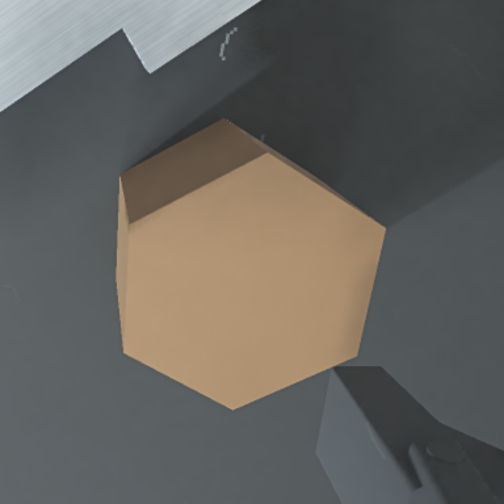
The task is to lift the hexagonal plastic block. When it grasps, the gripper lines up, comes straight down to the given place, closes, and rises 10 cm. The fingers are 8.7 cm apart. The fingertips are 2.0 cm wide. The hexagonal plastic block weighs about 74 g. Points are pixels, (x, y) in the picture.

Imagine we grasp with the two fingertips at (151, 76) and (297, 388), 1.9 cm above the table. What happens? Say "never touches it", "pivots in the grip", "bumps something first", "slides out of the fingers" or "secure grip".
secure grip
